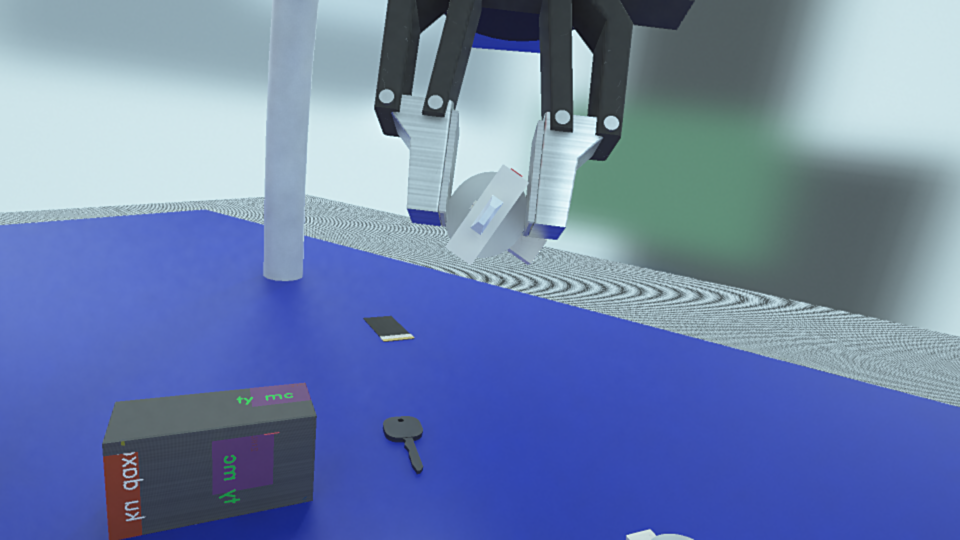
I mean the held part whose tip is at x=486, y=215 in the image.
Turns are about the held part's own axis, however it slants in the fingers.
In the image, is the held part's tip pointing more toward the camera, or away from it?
toward
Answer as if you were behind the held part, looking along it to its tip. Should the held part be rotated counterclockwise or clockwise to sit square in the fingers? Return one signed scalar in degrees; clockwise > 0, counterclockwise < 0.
28
